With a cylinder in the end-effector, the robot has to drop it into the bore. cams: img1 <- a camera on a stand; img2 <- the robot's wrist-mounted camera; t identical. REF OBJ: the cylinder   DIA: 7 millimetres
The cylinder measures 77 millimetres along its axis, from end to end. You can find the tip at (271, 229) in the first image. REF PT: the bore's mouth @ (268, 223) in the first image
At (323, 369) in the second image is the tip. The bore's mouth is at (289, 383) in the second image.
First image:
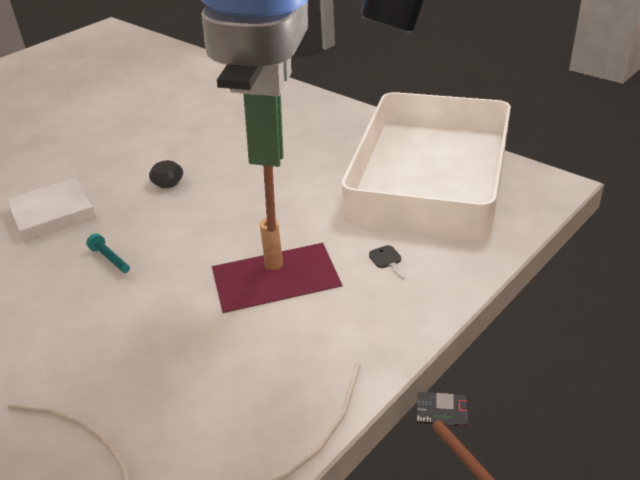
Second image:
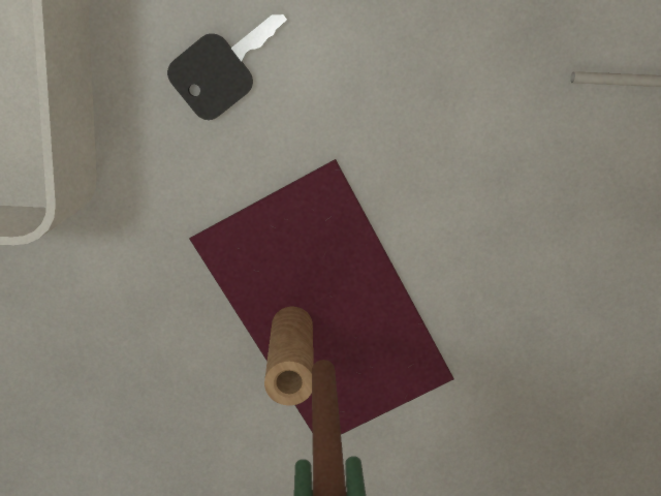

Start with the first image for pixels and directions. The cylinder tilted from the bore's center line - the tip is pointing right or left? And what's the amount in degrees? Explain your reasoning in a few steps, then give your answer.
Tip at (271, 229)
50 mm back along its center line: (268, 175)
If it were straight, that would be at (265, 175)
The difference has a component of 3.5 px right
At about 1.36 px/mm, that's 3.5 / 1.36 = 2.6 mm
Its back end leans asin(2.6 / 50) = 3° that way, so its tip points left
Final answer: 3 degrees left

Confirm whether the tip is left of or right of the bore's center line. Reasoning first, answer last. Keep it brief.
Tip at (271, 229), bore at (268, 223)
Gap along the axis ≈ 2.0 mm
Pushed straight in, it lands at (271, 231)
Its miss has a component of 2.0 px right
Scale that way ≈ 1.27 px/mm
Offset = 2.0 / 1.27 = 1.6 mm
Final answer: Right

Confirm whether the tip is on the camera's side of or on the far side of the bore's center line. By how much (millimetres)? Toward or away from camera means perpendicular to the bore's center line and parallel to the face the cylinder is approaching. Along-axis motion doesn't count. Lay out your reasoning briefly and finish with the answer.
The first image: tip at (271, 229), bore at (268, 223)
The second image: tip at (323, 369), bore at (289, 383)
Let g be the gap along the axis, d the offset away from the first image's camera, and s the offset to the right in the first image
s ≈ 1.6 mm
In the first image it looks -5.3 mm out along the axis: 0.81 g + 0.59 d = -5.3
In the second image it looks 10.0 mm across the axis (right is positive): -0.91 d - 0.41 s = 10.0
Solving: g = 2.0 mm, d = -11.7 mm
Final answer: 11.7 mm to the camera's side
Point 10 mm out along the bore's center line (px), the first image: (267, 212)
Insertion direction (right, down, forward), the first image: [0.06, 0.79, 0.61]
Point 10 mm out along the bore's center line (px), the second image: (288, 401)
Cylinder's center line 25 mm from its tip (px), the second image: (325, 411)
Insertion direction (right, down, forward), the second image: [-0.04, -0.28, 0.96]
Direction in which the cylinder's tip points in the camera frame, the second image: [-0.03, -0.23, 0.97]
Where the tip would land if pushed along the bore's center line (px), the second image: (323, 366)
